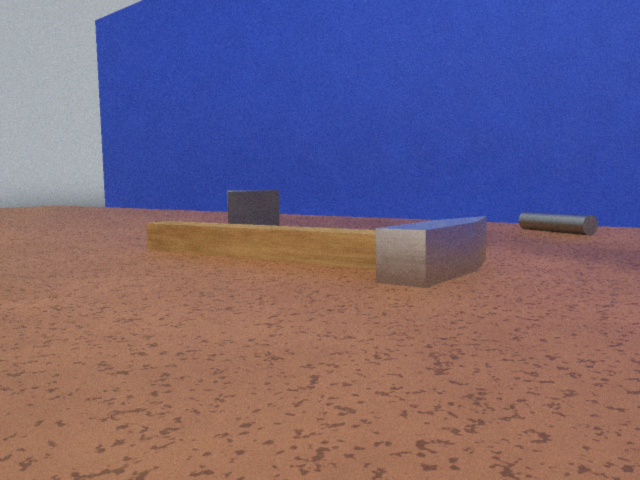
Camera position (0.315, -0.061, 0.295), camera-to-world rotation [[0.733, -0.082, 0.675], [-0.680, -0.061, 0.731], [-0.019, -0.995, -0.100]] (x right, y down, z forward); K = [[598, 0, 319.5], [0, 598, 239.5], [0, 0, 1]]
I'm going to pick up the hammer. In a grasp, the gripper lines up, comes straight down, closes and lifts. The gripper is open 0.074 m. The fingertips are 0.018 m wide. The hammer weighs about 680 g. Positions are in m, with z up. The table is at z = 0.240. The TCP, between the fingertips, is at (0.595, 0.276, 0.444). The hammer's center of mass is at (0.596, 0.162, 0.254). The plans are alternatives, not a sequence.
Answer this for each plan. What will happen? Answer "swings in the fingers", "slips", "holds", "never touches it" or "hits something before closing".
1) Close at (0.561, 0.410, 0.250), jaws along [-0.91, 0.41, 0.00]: slips
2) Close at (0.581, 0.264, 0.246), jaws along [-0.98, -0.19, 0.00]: swings in the fingers
